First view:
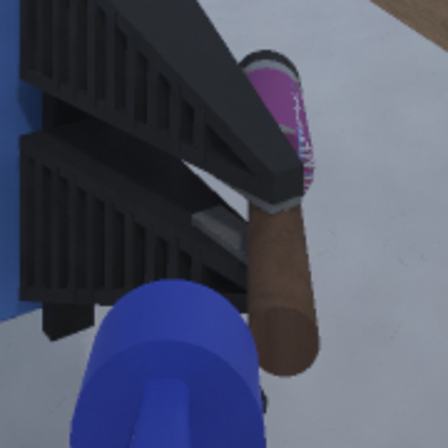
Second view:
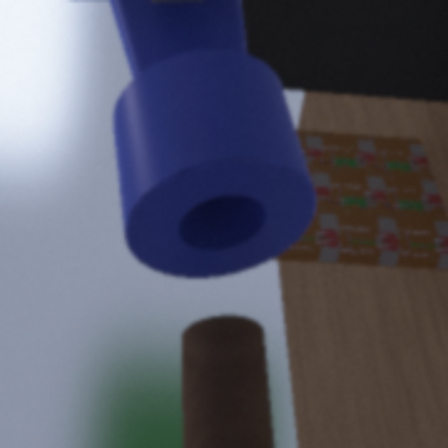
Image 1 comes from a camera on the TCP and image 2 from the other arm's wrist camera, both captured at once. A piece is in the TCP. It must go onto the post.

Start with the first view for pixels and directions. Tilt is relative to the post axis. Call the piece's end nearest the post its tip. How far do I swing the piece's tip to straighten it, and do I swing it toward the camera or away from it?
7°, toward the camera
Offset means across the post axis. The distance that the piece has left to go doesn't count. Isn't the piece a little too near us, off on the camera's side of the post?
No
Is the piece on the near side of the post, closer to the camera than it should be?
No
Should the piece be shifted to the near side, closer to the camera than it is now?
Yes
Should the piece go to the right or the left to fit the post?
It should go to the right.
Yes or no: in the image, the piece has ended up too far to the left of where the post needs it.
Yes
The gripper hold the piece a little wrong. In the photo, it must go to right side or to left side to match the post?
Right side
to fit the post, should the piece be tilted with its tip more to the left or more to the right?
right
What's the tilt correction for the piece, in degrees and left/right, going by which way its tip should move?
2° right
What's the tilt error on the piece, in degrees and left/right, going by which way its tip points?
2° left
